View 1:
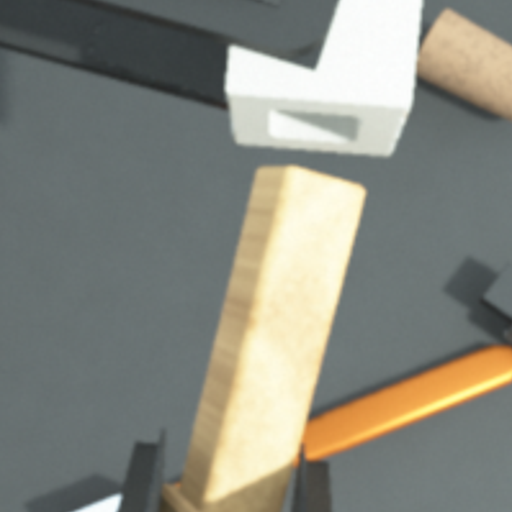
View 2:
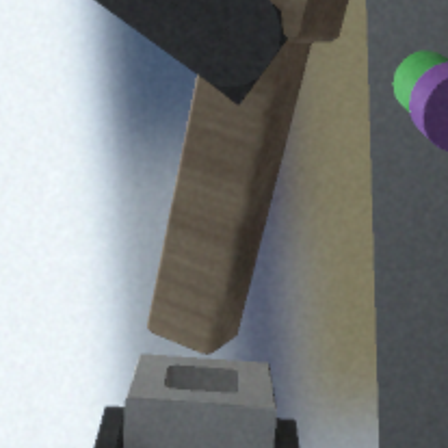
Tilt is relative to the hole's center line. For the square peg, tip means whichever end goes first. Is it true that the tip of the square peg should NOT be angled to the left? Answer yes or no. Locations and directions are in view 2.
yes
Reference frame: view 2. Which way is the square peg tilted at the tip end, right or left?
Left
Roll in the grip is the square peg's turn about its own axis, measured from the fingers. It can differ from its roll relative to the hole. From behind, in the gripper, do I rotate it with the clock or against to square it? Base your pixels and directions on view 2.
against
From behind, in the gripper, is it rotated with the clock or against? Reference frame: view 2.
with
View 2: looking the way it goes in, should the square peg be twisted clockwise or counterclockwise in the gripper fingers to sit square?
counterclockwise
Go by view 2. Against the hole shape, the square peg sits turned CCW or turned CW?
CW
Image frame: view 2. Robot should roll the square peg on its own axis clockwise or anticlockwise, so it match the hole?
anticlockwise
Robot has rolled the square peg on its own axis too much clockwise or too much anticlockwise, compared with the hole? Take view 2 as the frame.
clockwise
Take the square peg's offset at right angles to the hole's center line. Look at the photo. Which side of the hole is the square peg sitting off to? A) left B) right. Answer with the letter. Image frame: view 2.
A
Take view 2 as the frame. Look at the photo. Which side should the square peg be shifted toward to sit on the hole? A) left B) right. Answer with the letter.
B
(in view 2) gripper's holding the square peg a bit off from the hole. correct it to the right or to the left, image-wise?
to the right
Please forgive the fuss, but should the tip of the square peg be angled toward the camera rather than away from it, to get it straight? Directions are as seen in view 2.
Yes
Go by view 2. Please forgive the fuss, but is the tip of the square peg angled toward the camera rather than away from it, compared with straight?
No
